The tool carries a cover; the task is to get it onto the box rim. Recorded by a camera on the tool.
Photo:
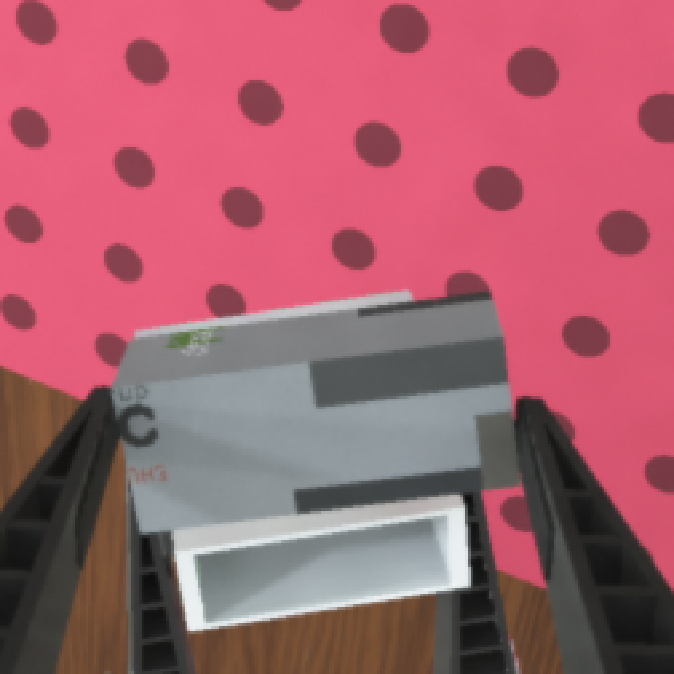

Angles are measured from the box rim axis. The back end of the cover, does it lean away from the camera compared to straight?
No
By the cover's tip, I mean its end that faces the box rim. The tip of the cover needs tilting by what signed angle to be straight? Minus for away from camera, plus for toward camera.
+11°
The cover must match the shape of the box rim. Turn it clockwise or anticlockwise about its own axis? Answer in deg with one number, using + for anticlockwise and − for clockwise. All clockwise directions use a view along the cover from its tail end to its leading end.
-2
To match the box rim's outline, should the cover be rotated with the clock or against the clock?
with
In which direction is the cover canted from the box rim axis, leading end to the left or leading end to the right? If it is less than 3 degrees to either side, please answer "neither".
right
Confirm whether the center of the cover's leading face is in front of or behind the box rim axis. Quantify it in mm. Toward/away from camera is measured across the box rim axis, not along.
in front, 34.3 mm
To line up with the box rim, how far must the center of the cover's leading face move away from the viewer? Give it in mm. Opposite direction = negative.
34.3
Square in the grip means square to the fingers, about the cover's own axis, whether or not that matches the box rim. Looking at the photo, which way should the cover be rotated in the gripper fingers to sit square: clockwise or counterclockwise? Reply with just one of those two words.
clockwise
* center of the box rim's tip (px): (325, 569)
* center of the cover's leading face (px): (319, 383)
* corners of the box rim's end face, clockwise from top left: (174, 552), (464, 506), (469, 586), (188, 631)
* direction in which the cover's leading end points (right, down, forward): [0.03, -0.35, 0.94]
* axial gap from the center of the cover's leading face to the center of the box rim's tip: 4.7 mm
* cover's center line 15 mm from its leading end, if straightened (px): (335, 442)
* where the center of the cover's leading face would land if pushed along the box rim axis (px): (315, 366)
